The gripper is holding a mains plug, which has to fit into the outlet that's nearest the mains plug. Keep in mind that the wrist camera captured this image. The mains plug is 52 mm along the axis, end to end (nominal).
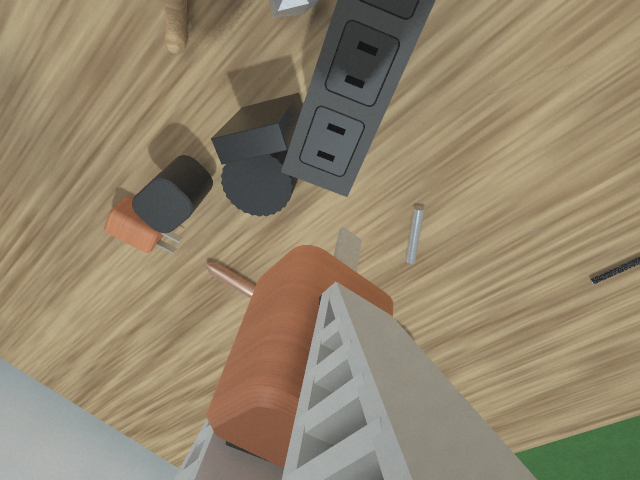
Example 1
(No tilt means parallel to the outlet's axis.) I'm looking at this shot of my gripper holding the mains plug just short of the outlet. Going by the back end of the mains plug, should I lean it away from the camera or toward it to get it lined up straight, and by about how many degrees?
Toward the camera, 9°
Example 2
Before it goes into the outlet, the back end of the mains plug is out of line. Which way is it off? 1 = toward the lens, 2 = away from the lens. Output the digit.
2
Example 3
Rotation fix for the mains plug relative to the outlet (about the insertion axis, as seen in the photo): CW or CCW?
CCW
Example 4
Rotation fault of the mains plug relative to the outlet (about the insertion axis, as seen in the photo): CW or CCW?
CW
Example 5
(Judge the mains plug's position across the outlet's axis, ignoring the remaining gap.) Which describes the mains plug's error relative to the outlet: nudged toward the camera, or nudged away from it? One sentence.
It's nudged toward the camera.
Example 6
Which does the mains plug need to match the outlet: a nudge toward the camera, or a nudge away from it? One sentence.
It needs a nudge away from the camera.
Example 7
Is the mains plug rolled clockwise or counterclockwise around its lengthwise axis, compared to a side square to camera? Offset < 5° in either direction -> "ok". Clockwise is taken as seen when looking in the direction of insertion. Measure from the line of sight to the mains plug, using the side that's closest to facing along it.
Clockwise
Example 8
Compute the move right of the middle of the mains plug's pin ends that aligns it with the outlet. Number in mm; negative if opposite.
-9.3
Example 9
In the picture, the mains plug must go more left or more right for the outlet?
More left
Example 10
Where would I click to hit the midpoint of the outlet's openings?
(330, 142)
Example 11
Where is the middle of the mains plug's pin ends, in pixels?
(335, 246)
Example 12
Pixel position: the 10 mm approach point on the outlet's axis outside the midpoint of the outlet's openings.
(328, 151)
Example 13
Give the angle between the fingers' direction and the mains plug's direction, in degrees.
12
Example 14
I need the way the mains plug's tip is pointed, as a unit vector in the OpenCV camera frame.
[0.18, -0.66, 0.73]
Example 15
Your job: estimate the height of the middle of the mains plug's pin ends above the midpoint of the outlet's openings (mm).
79.0
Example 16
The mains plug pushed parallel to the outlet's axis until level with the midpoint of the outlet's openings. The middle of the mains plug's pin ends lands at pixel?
(354, 141)
